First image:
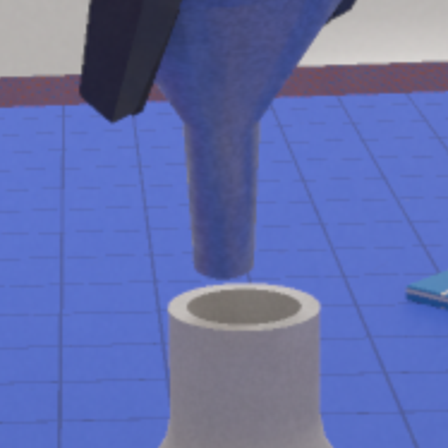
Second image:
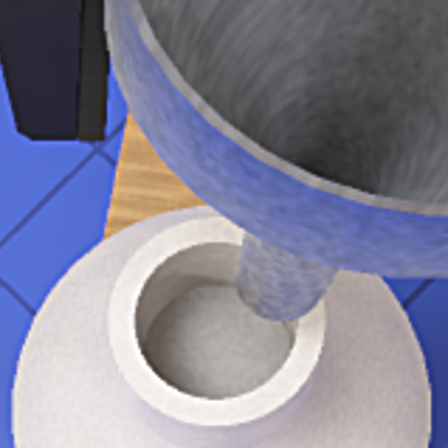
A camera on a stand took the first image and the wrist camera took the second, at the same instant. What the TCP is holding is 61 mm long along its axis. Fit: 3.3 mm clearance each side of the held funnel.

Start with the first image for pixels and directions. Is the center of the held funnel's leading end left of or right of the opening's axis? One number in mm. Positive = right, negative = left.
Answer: -3.1
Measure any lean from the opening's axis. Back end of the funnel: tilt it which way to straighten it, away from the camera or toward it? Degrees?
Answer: Away from the camera, 10°
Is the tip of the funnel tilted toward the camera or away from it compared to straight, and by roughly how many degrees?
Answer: Away from the camera, 10°
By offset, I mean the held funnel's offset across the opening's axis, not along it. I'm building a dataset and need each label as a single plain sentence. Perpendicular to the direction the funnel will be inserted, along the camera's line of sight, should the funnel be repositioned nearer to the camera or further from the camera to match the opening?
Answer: It should be repositioned further from the camera.
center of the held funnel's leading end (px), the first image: (223,265)
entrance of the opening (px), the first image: (243,306)
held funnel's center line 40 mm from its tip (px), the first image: (219,29)
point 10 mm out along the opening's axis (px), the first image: (243,247)
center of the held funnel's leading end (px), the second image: (279,280)
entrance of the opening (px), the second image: (215,319)
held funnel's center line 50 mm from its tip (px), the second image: (390,20)
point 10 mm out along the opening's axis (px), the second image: (215,295)
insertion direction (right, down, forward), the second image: [0.14, 0.20, 0.97]
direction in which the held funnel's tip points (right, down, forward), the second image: [0.00, 0.31, 0.95]
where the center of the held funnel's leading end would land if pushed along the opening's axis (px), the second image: (276,303)
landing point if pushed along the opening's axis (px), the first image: (224,318)
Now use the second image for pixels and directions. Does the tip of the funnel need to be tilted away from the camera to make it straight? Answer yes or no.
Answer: yes
